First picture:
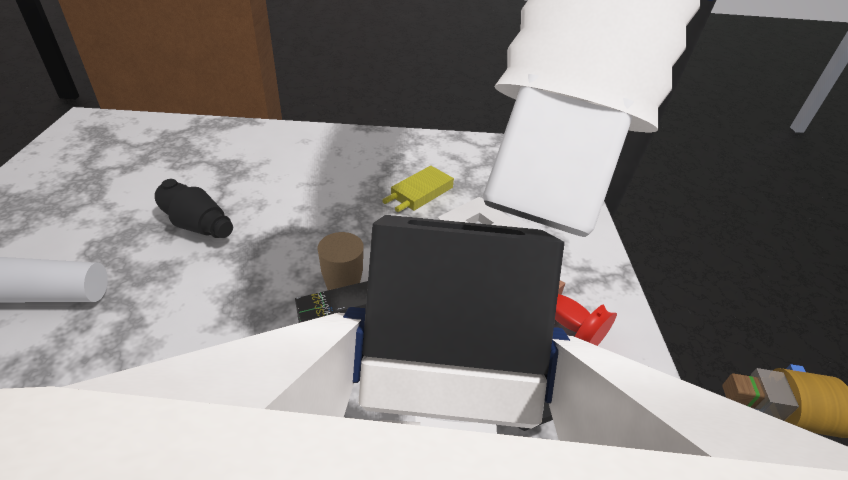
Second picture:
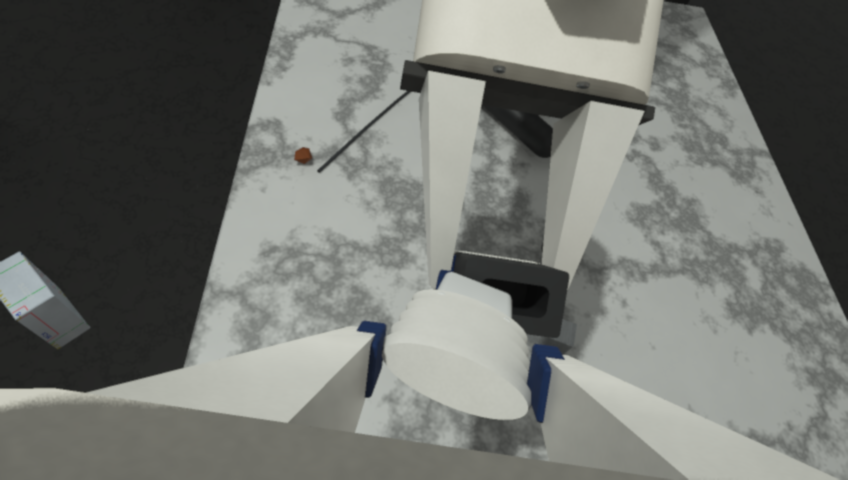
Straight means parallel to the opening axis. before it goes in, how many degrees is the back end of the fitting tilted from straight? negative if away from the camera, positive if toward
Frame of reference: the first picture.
-11°
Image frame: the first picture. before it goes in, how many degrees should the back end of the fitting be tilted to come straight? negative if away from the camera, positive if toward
+11°
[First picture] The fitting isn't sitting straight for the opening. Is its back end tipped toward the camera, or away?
Away
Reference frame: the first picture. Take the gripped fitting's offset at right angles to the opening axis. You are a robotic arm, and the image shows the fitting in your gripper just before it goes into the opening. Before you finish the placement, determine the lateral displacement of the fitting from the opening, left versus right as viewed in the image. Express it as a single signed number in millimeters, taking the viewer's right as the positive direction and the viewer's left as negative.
+15.4 mm
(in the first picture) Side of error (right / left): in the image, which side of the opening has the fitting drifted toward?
Right
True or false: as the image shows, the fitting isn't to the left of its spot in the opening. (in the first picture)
True
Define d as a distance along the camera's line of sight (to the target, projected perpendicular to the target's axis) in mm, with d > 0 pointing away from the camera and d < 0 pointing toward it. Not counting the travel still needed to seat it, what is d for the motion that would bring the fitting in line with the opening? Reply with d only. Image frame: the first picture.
-2.7
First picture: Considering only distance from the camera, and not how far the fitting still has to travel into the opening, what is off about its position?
It is too far from the camera
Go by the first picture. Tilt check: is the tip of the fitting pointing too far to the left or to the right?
left
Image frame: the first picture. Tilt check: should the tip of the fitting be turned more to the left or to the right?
right
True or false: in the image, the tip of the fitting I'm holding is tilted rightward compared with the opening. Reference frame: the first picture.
False
